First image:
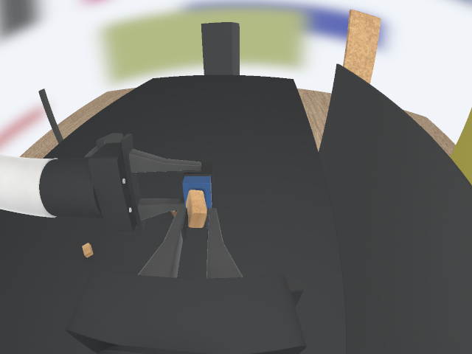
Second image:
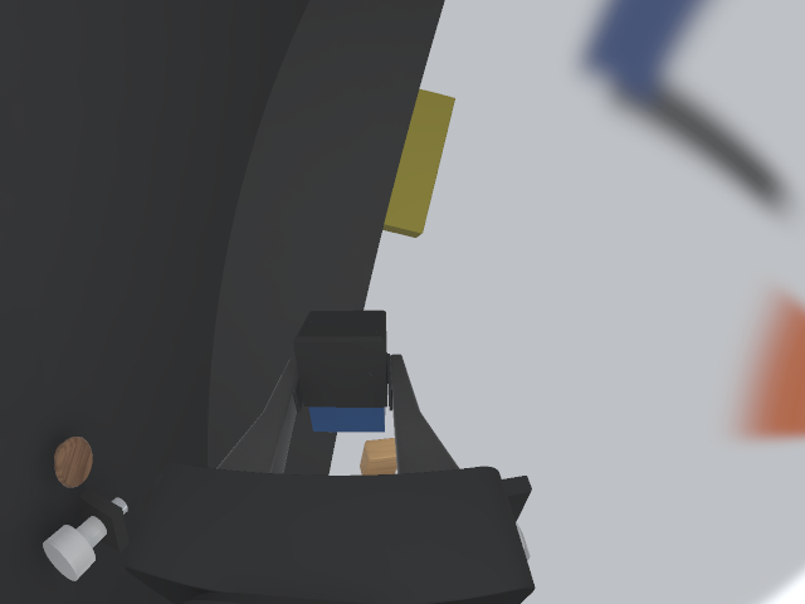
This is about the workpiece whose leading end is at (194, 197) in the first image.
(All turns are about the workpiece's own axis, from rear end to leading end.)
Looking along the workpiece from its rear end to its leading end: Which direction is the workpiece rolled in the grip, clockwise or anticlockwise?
Clockwise
